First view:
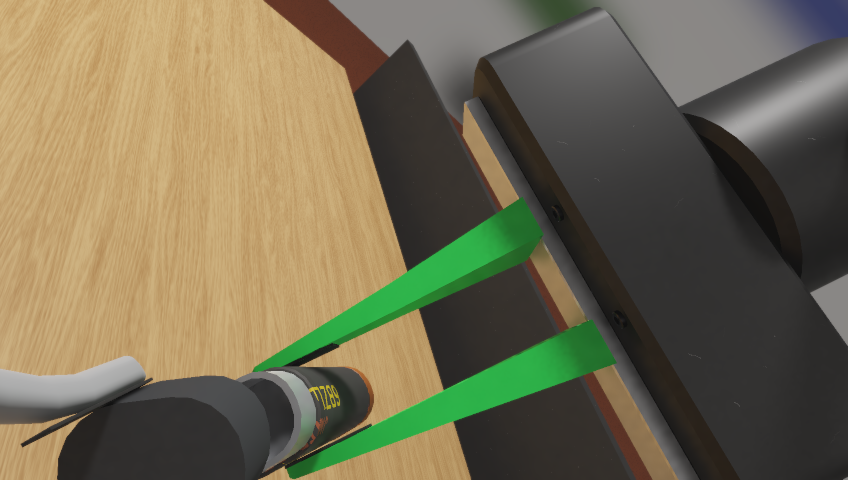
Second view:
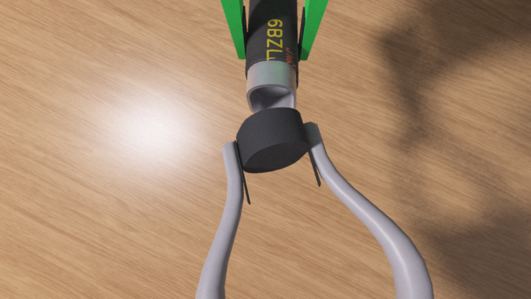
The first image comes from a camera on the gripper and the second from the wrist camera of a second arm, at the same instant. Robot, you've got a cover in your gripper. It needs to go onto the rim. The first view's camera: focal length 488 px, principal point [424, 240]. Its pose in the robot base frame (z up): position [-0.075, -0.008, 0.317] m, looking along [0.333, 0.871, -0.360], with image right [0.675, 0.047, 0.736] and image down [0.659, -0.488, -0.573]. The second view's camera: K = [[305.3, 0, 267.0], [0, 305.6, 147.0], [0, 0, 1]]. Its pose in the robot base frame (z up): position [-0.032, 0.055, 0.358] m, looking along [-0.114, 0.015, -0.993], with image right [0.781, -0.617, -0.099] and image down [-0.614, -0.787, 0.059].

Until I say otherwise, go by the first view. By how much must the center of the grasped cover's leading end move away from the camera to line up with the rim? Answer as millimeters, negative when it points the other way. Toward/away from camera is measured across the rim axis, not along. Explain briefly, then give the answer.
The first view: leading end at [191, 439], rim at [241, 428]
The second view: leading end at [267, 126], rim at [271, 102]
Let g be the gap along the axis, d the offset away from the first view's camera, and s the offset downward in the first view
s ≈ -0.5 mm
In the first view it looks 10.9 mm out along the axis: 0.42 g + 0.91 d = 10.9
In the second view it looks 11.7 mm out along the axis: 0.86 g + 0.5 d + 0.1 s = 11.7
Solving: g = 9.2 mm, d = 7.8 mm
=> -7.8

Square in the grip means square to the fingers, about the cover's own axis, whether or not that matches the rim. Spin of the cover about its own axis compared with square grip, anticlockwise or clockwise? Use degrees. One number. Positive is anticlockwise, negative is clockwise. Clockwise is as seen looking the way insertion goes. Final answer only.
-24

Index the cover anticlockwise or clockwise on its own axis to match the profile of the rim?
Anticlockwise

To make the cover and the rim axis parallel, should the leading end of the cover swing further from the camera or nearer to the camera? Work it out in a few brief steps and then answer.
Leading end at [191, 439]
10 mm back along its center line: [169, 458]
If it were straight, that would be at [165, 446]
The difference has a component of 1.8 px nearer to the camera
At about 4.71 px/mm, that's 1.8 / 4.71 = 0.4 mm
Its tail end leans asin(0.4 / 10) = 2° that way, so its leading end points further from the camera
=> Nearer

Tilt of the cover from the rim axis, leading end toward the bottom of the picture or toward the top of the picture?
Up

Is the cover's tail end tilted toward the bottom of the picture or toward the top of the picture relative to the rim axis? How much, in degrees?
Down, 15°

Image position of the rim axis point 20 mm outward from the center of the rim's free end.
[198, 440]

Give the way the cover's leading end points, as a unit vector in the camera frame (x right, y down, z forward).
[-0.02, 0.02, 1.00]

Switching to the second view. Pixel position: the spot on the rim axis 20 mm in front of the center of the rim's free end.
[271, 141]

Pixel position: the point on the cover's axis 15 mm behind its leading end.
[274, 155]

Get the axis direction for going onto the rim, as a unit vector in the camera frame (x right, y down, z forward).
[0.02, -0.93, 0.38]

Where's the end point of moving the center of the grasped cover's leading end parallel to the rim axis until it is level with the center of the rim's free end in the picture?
[267, 110]

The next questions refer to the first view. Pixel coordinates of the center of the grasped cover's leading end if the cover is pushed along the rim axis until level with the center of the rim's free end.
[210, 434]

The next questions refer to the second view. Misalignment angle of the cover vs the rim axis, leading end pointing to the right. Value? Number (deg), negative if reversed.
-15

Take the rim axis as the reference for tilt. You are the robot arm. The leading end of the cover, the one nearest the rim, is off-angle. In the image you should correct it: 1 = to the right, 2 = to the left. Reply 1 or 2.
1
